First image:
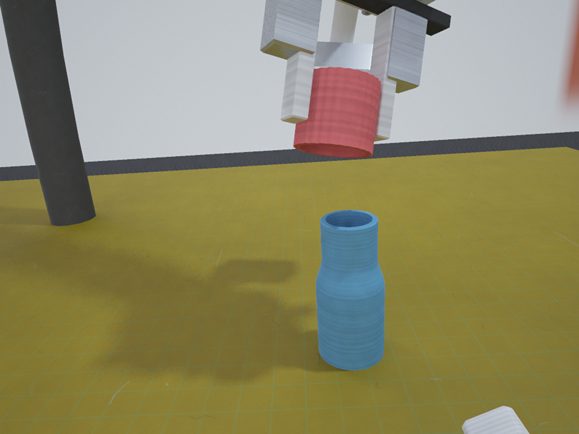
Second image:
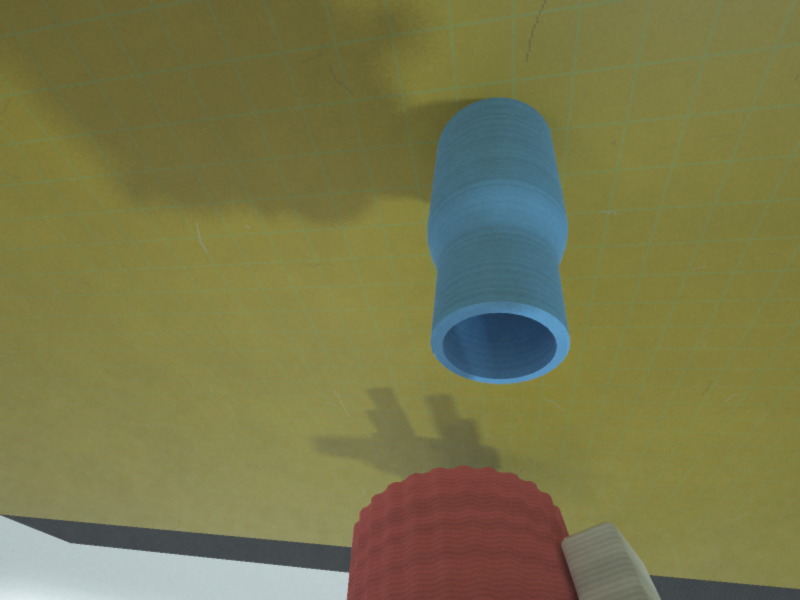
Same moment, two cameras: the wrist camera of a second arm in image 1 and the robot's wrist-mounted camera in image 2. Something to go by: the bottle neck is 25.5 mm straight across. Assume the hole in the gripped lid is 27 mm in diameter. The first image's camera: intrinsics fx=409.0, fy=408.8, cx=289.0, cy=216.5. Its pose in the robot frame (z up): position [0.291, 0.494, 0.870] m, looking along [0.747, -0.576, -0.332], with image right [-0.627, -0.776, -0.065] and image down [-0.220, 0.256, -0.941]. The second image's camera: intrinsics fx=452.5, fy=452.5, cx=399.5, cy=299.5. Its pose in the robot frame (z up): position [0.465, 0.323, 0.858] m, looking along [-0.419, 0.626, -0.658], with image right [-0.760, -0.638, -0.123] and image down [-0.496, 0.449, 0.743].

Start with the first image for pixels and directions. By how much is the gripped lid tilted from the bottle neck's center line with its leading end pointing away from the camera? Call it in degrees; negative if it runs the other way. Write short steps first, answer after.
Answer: If it were straight, the gripped lid would be seen about 79° from end-on
It's seen about 99° from end-on
Its rear end leans 99 - 79 = 20° away from the camera, so its leading end points towards the camera
So: -20

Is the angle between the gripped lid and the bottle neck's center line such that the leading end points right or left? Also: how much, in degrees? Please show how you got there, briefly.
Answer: Leading end at [332, 150]
20 mm back along its center line: [338, 102]
If it were straight, that would be at [330, 100]
The difference has a component of 7.2 px right
At about 2.53 px/mm, that's 7.2 / 2.53 = 2.8 mm
Its rear end leans asin(2.8 / 20) = 8° that way, so its leading end points left
So: left, 8°

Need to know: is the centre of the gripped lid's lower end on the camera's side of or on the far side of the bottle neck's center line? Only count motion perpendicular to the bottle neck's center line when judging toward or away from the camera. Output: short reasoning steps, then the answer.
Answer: The first image: leading end at [332, 150], bottle neck at [348, 218]
The second image: leading end at [457, 539], bottle neck at [498, 348]
Let g be the gap along the axis, d the offset away from the first image's camera, and s the offset to the right in the first image
s ≈ -6.2 mm
In the first image it looks 27.7 mm out along the axis: 0.94 g + 0.34 d + 0.01 s = 27.7
In the second image it looks 29.2 mm out along the axis: 0.81 g - 0.58 d + 0.05 s = 29.2
Solving: g = 31.8 mm, d = -6.4 mm
So: camera's side

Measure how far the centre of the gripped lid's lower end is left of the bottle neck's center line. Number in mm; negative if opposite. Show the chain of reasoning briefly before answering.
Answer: Leading end at [332, 150], bottle neck at [348, 218]
Gap along the axis ≈ 31.8 mm
Pushed straight on, it lands at [334, 224]
Its miss has a component of 14.3 px left
Scale that way ≈ 2.3 px/mm
Offset = 14.3 / 2.3 = 6.2 mm
So: 6.2
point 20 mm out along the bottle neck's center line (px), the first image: [348, 174]
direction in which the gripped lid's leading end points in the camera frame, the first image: [-0.12, 0.99, 0.01]
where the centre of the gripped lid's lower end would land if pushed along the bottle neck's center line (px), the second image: [463, 366]
